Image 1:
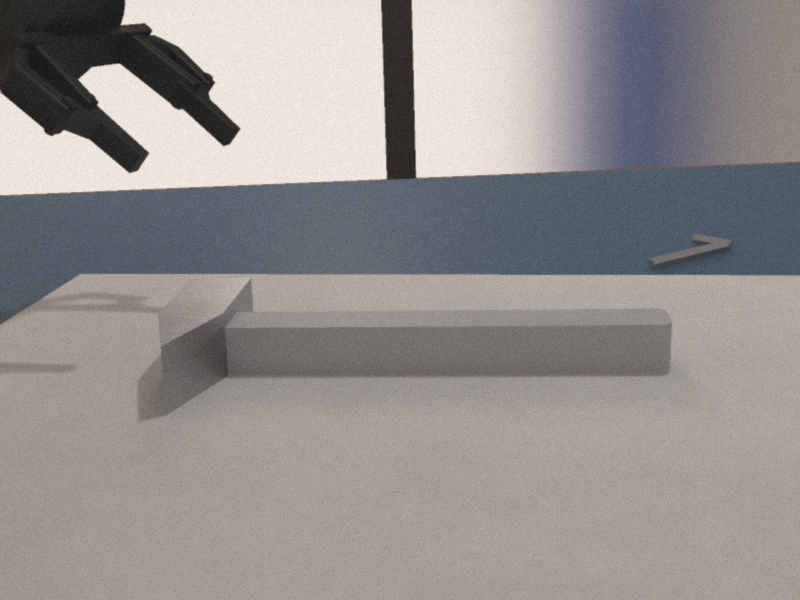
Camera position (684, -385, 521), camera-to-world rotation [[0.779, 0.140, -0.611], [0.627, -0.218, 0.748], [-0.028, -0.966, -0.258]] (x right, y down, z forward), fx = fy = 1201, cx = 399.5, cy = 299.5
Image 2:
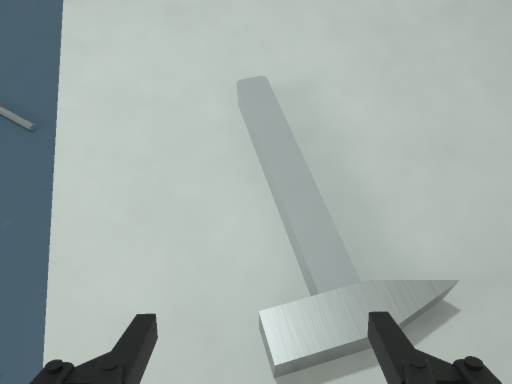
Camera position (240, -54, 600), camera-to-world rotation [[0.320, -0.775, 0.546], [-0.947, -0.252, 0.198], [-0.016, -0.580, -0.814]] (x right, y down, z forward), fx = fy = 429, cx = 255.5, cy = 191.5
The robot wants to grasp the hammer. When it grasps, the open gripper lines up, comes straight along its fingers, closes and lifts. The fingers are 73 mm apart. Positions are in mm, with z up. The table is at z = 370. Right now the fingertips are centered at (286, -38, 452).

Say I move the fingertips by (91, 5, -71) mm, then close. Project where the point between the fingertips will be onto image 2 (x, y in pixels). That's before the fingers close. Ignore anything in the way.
(302, 218)

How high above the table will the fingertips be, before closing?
11 mm

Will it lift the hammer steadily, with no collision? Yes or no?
No

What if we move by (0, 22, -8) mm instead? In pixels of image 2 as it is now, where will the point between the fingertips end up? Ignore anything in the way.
(205, 313)

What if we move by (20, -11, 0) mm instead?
(309, 282)

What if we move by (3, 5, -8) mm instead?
(253, 320)

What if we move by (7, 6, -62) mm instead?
(256, 349)
